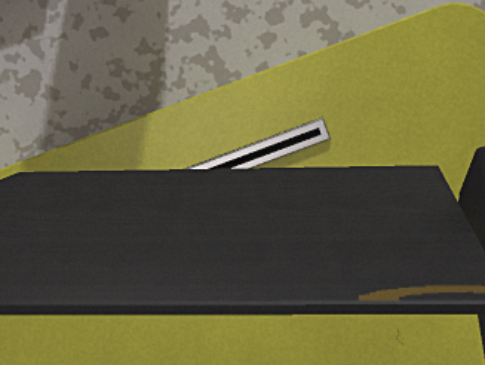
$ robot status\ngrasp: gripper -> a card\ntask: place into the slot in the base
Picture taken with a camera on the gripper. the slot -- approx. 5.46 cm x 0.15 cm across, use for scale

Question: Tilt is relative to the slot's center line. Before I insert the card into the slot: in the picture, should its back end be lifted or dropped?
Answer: Lifted

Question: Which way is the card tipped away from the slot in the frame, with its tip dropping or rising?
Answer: rising

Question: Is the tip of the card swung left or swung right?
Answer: It's swung right.

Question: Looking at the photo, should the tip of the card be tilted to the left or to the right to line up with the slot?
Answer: To the left.

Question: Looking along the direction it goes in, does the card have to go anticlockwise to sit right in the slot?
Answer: Yes

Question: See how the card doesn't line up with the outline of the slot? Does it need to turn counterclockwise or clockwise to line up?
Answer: counterclockwise

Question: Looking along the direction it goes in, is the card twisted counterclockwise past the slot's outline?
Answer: No.

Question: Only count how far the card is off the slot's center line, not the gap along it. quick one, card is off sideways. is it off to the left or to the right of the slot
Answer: to the right

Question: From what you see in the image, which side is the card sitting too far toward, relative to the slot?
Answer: The right

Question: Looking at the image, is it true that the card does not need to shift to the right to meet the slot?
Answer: Yes

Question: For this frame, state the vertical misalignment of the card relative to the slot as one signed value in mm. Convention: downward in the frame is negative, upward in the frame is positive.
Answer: +6.9 mm

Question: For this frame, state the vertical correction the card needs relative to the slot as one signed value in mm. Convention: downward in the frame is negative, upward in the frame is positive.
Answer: -6.9 mm
